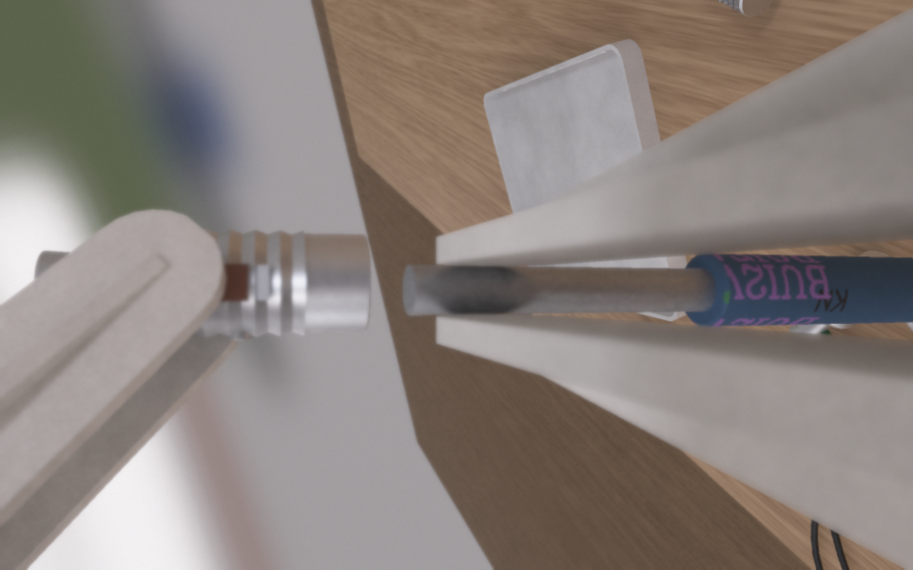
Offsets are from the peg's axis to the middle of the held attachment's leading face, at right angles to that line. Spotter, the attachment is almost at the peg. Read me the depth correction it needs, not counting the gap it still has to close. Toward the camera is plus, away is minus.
+8.7 mm
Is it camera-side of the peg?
No.
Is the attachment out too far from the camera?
Yes
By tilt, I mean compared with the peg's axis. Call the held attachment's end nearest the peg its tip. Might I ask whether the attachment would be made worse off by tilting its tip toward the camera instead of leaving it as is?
Yes
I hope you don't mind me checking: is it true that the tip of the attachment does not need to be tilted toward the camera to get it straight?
Yes
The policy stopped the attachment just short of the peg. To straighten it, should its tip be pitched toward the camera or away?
Its tip should be pitched away from the camera.
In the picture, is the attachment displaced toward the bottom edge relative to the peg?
No
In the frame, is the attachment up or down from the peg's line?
It's up from the line in the frame.
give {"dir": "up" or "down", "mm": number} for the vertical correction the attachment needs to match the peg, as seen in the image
{"dir": "down", "mm": 1.3}
